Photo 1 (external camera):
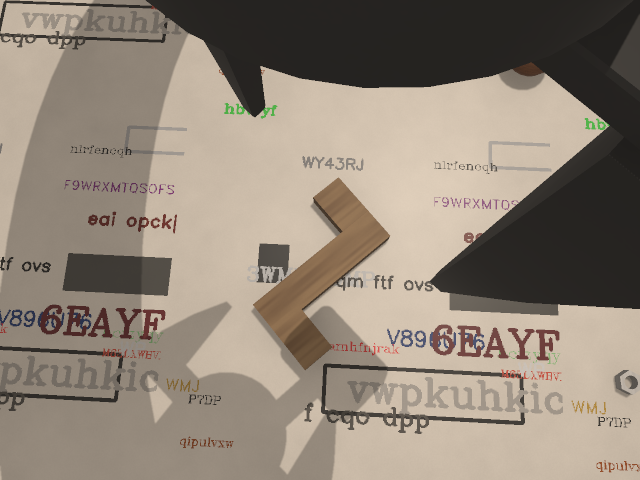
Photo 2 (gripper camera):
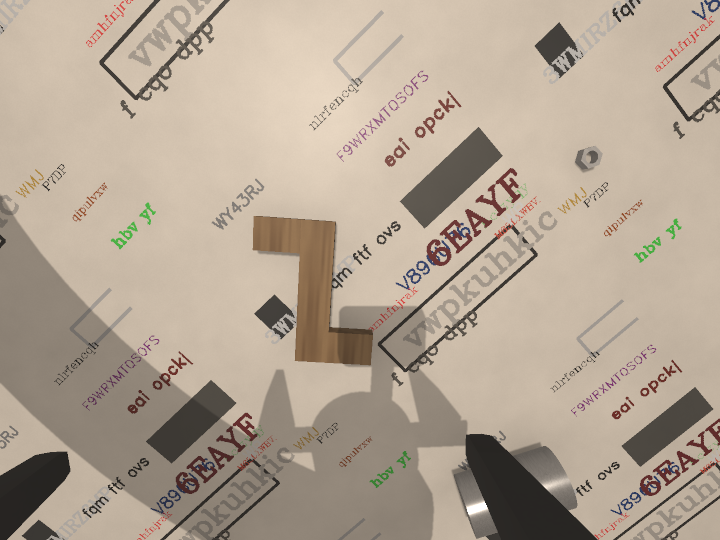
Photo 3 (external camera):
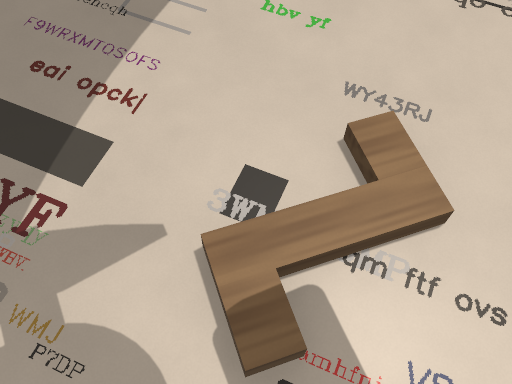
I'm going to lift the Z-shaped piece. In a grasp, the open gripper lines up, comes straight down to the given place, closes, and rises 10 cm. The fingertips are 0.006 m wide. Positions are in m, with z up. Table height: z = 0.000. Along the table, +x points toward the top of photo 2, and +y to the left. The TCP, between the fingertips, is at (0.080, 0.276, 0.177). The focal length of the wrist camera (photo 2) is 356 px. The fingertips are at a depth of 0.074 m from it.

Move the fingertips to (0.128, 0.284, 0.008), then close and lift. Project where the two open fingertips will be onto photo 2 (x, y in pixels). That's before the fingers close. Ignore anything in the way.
(249, 216) and (375, 212)

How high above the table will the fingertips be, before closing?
0.008 m

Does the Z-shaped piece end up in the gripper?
No.
